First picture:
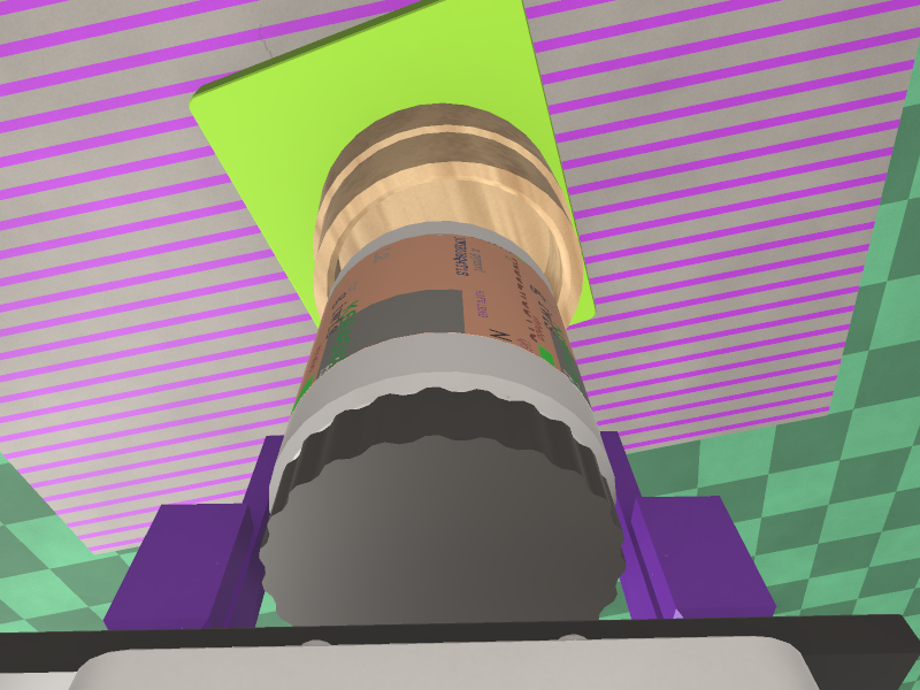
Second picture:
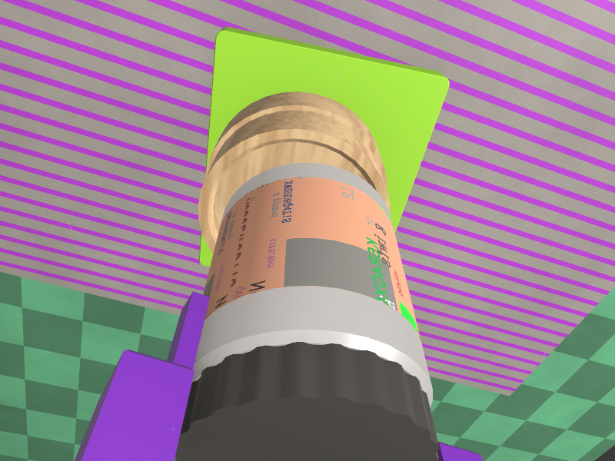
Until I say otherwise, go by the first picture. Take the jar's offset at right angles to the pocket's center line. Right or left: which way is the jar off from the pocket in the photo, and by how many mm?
Left, 3.8 mm
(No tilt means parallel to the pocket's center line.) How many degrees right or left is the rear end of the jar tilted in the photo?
3.0° left.
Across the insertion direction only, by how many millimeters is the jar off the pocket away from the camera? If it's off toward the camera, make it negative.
+3.9 mm
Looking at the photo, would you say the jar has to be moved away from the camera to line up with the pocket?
No
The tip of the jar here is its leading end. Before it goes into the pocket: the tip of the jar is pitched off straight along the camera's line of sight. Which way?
Away from the lens
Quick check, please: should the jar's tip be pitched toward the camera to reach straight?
Yes
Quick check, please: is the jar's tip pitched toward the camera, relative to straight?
No
